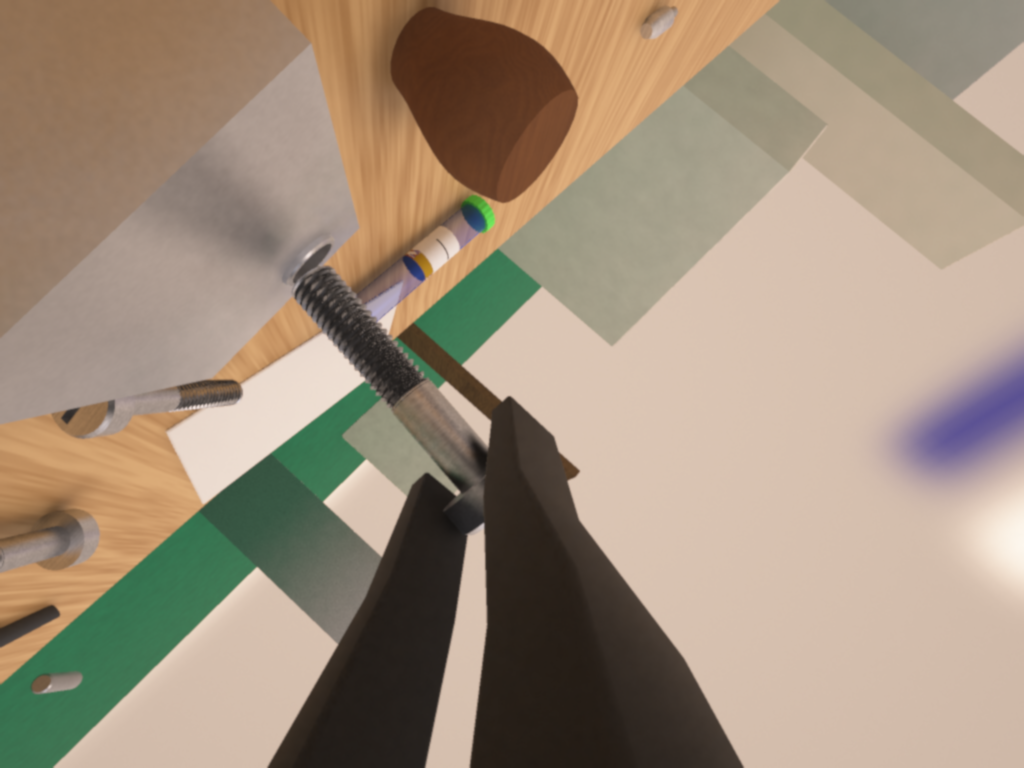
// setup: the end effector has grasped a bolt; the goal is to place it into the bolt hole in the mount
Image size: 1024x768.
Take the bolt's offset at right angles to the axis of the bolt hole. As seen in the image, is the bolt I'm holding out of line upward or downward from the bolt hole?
downward
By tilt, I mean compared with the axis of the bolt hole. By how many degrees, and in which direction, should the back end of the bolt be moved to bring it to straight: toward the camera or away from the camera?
16°, away from the camera
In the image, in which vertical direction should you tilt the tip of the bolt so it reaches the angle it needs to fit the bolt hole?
Down
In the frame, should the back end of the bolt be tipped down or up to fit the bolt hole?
up
